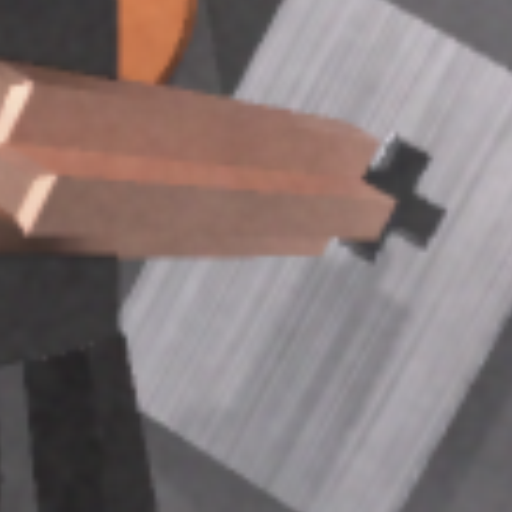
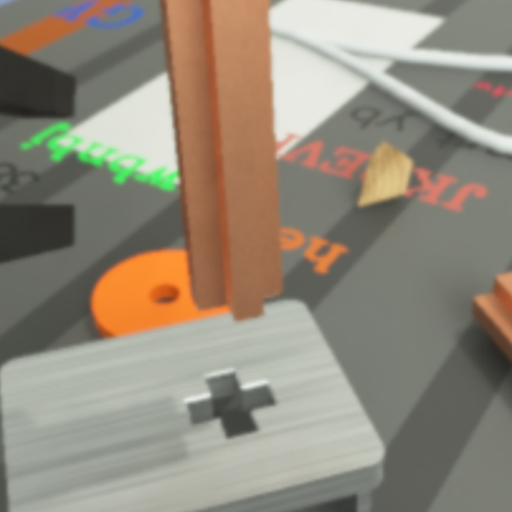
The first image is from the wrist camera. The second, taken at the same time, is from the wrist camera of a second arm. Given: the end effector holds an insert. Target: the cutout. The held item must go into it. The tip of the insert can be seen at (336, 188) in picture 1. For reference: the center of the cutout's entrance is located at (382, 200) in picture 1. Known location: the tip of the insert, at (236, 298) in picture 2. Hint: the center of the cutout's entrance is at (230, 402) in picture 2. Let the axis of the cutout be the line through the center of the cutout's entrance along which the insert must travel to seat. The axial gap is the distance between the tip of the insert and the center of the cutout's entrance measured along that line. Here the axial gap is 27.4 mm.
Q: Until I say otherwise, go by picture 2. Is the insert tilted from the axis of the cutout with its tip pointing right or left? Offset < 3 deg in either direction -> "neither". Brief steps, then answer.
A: Tip at (236, 298)
50 mm back along its center line: (218, 51)
If it were straight, that would be at (223, 61)
The difference has a component of 4.6 px left
At about 6.06 px/mm, that's 4.6 / 6.06 = 0.8 mm
Its back end leans asin(0.8 / 50) = 1° that way, so its tip points right
Answer: neither
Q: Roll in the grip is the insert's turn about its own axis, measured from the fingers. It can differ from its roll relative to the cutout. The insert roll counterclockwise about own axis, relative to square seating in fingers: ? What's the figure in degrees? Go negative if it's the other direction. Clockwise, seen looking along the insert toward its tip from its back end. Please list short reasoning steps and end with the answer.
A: Across its tip, its midline runs from (199, 306) to (273, 290)
Square in the fingers, that would run from (209, 316) to (262, 281)
So it's rolled about 29° clockwise
Answer: -29
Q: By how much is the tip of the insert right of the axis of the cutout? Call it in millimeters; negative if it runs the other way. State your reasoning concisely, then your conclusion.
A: Tip at (236, 298), cutout at (230, 402)
Gap along the axis ≈ 27.4 mm
Pushed straight in, it lands at (242, 399)
Its miss has a component of 12.0 px right
Scale that way ≈ 4.78 px/mm
Offset = 12.0 / 4.78 = 2.5 mm
Answer: 2.5
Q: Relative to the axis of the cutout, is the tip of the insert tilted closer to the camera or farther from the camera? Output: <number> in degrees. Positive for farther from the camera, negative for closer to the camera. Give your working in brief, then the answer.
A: If it were straight, the insert would be seen about 50° from end-on
It's seen about 56° from end-on
Its back end leans 56 - 50 = 6° farther from the camera, so its tip points closer to the camera
Answer: -6
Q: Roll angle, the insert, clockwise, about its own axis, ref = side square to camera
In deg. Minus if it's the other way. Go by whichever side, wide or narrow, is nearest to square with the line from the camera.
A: -15
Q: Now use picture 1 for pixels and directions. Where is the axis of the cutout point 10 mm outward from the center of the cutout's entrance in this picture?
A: (363, 202)
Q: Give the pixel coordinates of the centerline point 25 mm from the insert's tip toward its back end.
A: (259, 182)
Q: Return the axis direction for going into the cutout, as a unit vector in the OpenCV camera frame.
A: [0.26, -0.03, 0.97]
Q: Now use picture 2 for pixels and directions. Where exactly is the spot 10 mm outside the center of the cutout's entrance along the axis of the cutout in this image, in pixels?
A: (228, 367)
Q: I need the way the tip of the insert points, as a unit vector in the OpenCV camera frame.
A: [0.08, 0.89, 0.44]
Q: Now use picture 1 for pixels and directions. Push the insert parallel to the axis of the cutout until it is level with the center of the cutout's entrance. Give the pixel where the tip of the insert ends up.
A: (390, 184)
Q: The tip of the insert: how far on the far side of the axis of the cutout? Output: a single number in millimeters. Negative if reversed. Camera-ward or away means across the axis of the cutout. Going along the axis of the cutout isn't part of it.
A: -1.4
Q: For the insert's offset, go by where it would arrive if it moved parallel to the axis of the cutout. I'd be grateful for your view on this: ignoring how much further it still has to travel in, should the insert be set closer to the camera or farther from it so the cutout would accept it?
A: farther
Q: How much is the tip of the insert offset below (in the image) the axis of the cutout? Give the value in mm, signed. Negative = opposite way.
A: -2.2
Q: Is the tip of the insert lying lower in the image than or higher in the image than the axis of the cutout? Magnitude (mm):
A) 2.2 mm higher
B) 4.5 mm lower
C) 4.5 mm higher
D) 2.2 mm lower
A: A
